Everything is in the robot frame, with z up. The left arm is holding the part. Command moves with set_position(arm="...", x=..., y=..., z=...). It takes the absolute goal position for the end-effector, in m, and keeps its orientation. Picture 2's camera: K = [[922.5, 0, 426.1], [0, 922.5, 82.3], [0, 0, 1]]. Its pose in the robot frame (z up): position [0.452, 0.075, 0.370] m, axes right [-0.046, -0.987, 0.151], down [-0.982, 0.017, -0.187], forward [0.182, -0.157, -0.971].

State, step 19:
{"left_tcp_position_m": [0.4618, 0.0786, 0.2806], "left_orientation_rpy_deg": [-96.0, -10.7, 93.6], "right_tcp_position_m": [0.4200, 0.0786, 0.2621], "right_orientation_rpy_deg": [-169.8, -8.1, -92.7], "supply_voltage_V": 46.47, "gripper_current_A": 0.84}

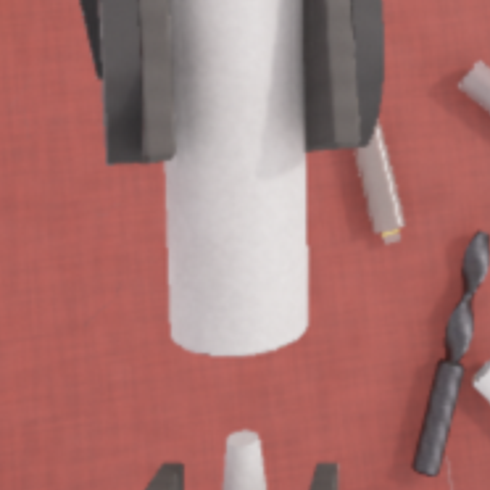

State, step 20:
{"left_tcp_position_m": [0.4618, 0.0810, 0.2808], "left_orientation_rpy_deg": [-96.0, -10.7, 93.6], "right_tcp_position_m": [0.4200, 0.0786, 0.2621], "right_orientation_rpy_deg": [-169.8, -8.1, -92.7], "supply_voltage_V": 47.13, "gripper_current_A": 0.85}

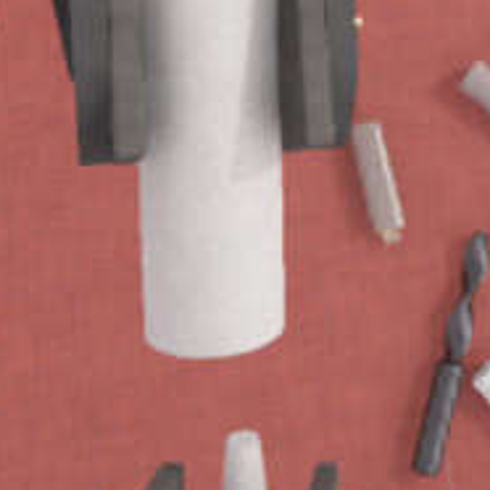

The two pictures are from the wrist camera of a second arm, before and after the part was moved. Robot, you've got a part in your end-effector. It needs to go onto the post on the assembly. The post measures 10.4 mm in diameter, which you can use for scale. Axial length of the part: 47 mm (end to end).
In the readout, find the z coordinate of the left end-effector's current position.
0.2808 m

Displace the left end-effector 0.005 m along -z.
set_position(arm="left", x=0.4618, y=0.0810, z=0.2758)

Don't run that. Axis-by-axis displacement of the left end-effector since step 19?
[0.0000, 0.0024, 0.0002]
